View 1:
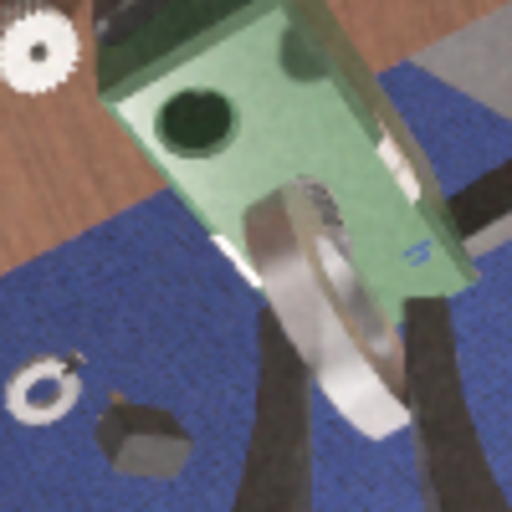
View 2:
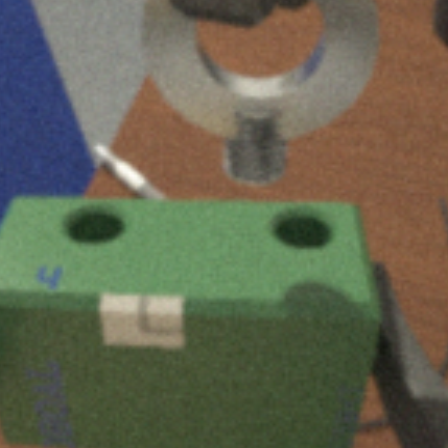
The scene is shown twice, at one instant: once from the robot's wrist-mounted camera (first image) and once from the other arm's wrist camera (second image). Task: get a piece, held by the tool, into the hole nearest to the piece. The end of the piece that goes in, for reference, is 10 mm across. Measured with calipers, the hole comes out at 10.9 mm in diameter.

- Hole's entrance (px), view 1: (197, 123)
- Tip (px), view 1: (300, 204)
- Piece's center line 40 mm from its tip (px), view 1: (363, 400)
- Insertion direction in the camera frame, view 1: [-0.12, -0.54, 0.83]
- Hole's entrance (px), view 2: (304, 227)
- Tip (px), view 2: (254, 169)
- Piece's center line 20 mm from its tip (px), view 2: (259, 53)
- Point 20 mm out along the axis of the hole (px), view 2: (311, 129)
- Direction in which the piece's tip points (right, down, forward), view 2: [0.05, 0.82, 0.57]
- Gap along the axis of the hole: 18 mm
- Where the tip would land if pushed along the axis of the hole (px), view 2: (252, 258)
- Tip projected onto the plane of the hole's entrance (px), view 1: (282, 135)

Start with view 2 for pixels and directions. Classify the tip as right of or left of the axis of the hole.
Left

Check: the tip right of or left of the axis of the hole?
Left

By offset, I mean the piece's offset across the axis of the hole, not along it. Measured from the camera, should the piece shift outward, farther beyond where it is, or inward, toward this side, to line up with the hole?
Outward

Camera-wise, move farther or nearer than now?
Farther

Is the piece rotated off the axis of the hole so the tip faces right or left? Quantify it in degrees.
Left, 1.5°

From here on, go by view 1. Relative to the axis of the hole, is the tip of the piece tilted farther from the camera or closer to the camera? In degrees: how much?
Farther, 2.1°
